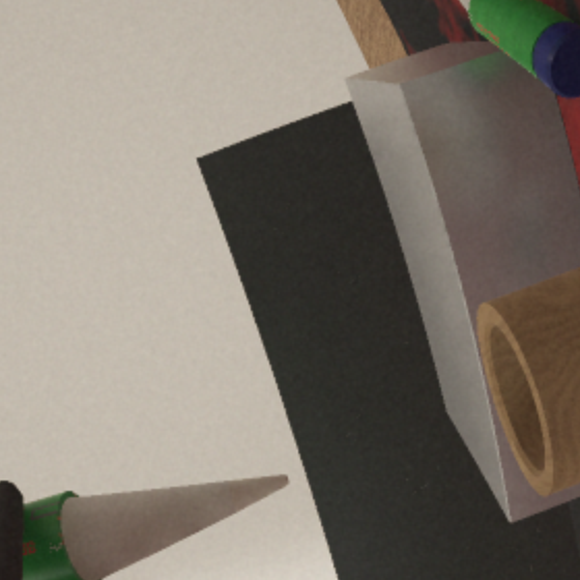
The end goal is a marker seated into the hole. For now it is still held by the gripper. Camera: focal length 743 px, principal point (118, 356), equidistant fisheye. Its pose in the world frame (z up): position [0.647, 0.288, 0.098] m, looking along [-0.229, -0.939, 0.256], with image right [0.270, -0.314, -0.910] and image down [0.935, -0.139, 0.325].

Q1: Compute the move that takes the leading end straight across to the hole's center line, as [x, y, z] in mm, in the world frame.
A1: [-0.2, -1.7, 0.0]
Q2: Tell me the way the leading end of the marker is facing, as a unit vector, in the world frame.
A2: [0.00, 0.00, -1.00]
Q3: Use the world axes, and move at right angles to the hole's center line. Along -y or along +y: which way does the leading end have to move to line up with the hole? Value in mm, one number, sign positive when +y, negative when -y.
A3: -1.7
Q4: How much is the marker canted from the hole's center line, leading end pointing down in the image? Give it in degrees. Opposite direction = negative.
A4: 0
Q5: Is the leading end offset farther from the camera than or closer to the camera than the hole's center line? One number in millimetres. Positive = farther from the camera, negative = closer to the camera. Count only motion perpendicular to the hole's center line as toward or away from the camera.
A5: -1.7
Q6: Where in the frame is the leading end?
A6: (287, 479)
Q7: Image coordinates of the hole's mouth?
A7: (513, 399)
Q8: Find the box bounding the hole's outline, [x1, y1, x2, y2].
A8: [485, 327, 543, 471]
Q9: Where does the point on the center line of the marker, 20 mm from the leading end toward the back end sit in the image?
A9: (177, 513)
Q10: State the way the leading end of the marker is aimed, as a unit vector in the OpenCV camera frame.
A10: [0.91, -0.33, -0.26]
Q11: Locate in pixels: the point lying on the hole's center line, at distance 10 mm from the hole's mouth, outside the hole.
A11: (460, 419)
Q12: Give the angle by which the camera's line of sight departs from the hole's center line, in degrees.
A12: 77
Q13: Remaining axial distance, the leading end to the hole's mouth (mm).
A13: 41.1 mm
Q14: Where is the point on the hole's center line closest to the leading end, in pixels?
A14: (288, 477)
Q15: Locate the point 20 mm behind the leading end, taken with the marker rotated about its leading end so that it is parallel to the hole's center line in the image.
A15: (177, 513)
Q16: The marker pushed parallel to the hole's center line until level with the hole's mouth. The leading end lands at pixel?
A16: (516, 400)
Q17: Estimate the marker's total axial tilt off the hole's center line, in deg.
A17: 0
